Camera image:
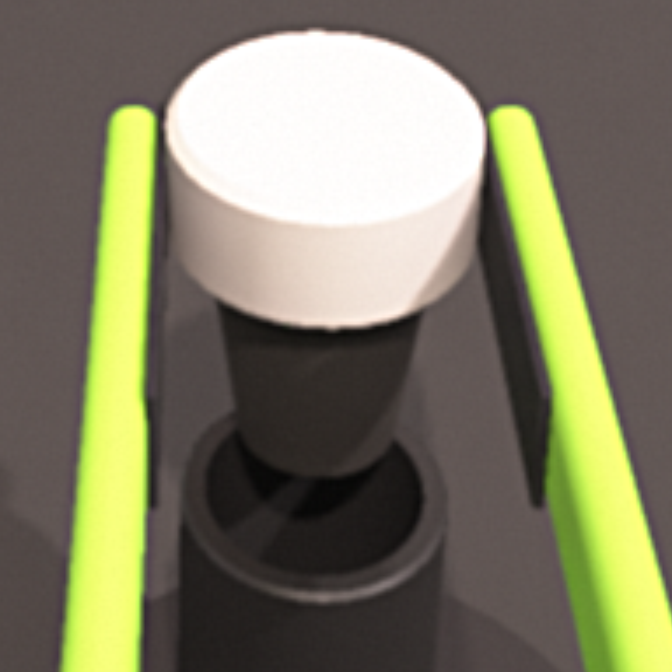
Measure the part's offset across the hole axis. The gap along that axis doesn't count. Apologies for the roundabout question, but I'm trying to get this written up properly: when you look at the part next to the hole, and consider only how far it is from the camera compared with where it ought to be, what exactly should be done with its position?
Move it closer to the camera

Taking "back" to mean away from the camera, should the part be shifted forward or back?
forward

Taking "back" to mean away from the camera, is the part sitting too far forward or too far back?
too far back
